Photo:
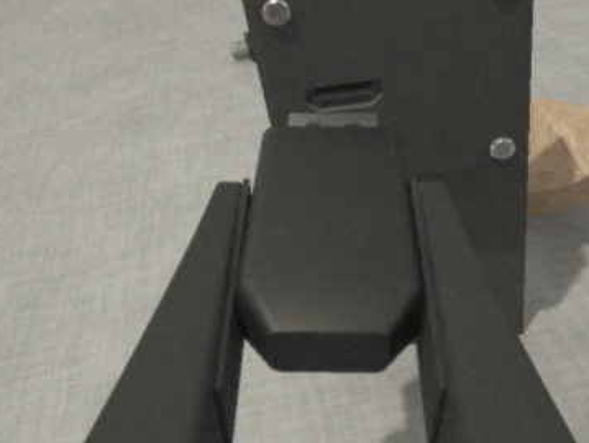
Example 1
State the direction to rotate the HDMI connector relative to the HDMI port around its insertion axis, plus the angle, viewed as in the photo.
counterclockwise, 9°
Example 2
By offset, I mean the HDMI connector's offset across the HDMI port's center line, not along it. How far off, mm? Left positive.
2 mm
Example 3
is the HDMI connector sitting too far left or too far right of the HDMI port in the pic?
too far left
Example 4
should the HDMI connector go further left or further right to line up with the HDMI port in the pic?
further right
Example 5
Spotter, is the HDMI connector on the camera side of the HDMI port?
Yes
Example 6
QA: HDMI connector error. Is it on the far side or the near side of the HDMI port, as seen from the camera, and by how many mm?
Near side, 4 mm
